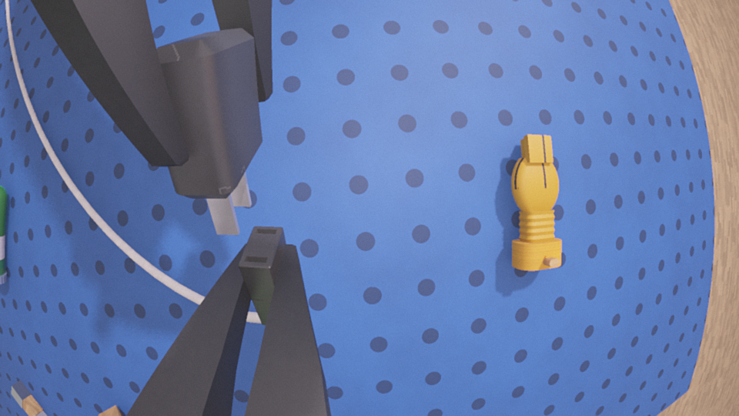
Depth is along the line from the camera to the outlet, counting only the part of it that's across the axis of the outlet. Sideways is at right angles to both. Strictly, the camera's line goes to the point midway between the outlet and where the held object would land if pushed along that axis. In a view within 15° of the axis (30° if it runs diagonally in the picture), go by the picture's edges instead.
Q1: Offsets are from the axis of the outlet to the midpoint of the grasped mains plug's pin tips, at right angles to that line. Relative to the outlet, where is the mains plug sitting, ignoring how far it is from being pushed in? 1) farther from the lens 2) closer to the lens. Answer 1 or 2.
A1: 2

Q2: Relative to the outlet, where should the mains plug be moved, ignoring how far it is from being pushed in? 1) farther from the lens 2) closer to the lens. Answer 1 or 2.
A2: 1

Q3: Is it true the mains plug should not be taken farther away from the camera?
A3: No

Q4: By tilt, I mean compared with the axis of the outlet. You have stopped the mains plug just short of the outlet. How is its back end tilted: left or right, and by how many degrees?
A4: Right, 2°

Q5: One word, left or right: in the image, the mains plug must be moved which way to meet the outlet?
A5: right

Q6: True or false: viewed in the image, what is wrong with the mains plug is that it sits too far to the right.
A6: False

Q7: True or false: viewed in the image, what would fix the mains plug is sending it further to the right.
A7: True

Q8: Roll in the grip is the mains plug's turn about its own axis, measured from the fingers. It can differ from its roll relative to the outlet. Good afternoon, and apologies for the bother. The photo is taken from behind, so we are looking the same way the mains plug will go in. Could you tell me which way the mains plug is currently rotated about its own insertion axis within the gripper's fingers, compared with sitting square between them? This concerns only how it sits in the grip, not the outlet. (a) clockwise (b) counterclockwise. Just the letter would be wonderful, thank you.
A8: b

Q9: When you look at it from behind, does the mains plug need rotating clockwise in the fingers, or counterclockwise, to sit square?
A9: clockwise

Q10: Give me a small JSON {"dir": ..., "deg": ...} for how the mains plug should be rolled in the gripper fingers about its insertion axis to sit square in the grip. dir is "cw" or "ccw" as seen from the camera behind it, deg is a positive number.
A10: {"dir": "cw", "deg": 16}
